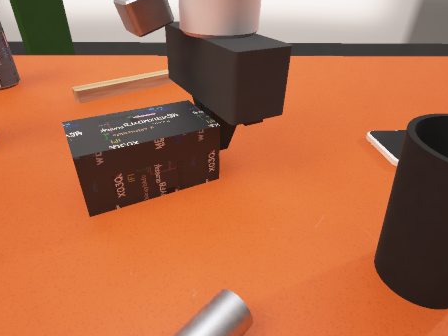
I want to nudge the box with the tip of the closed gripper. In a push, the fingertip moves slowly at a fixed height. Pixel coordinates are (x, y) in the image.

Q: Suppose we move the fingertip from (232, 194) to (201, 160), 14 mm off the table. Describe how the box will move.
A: It slides, and turns counterclockwise by about 20° (seen from above).
